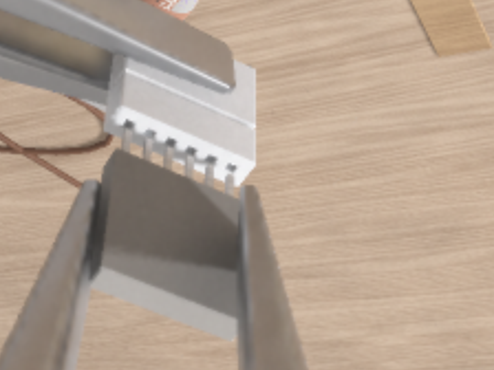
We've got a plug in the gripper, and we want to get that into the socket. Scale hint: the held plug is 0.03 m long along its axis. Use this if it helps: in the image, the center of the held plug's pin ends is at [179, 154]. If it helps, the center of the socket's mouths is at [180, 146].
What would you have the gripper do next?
It's lined up and straight, so push it straight in.
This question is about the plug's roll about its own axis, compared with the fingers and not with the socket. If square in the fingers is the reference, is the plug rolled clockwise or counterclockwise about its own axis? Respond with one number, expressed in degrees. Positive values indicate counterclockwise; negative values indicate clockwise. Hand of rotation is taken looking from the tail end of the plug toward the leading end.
-28
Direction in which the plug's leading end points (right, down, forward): [0.07, -0.68, 0.73]
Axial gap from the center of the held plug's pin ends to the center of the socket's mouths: 1.8 mm
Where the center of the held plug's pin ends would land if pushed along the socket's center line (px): [179, 146]
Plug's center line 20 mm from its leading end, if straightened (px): [172, 251]
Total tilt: 0°
